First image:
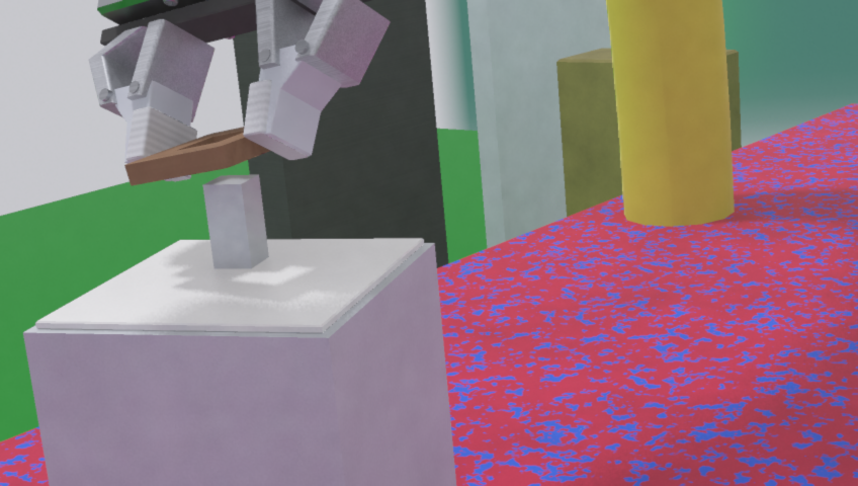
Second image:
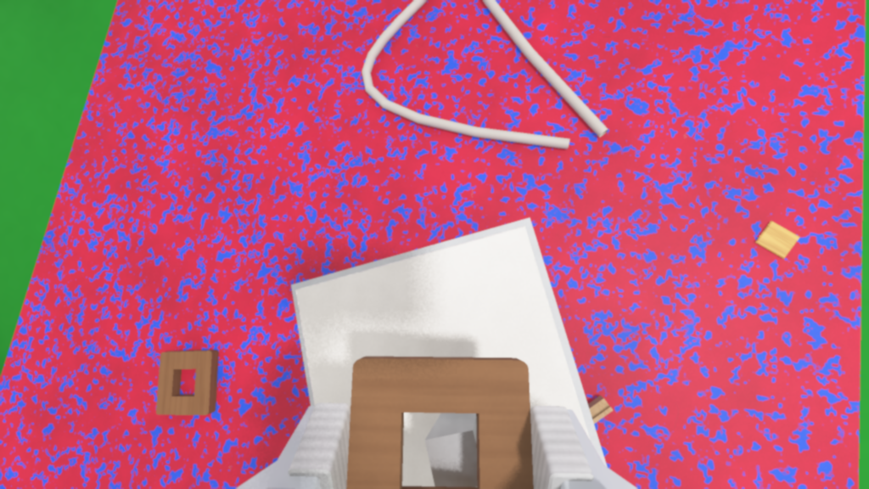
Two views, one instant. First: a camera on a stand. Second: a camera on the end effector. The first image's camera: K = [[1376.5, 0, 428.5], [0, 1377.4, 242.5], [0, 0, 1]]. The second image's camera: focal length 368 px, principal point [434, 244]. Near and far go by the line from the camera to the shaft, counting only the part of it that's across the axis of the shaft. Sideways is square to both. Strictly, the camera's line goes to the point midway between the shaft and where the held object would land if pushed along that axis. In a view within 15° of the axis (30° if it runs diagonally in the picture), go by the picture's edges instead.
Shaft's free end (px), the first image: [231, 179]
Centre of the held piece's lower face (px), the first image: [221, 160]
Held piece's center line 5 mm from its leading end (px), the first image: [216, 145]
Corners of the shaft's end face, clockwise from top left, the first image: [202, 184], [221, 175], [258, 174], [241, 184]
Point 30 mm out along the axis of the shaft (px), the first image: [219, 91]
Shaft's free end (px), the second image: [454, 462]
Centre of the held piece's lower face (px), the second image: [439, 445]
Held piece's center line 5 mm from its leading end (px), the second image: [439, 452]
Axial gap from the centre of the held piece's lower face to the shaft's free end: 8 mm
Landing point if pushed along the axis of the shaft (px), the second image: [445, 434]
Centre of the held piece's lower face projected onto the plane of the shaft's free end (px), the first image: [224, 184]
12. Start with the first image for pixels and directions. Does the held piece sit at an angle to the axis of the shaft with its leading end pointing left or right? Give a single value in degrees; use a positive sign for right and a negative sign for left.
9
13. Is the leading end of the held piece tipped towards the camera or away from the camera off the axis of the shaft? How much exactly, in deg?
Towards, 5 deg
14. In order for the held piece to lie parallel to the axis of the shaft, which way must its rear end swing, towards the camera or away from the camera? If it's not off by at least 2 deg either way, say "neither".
Towards
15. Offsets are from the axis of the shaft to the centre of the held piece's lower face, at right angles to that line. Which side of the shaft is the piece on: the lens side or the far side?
the lens side
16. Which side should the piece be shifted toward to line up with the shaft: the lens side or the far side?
the far side
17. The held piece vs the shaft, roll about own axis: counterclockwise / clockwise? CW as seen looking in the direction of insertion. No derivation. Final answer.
Clockwise
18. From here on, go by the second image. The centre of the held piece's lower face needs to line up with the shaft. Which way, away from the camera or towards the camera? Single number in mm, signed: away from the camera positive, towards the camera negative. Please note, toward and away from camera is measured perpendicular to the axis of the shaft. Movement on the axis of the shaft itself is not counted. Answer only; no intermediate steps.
5
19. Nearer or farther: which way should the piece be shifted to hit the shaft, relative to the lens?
Farther
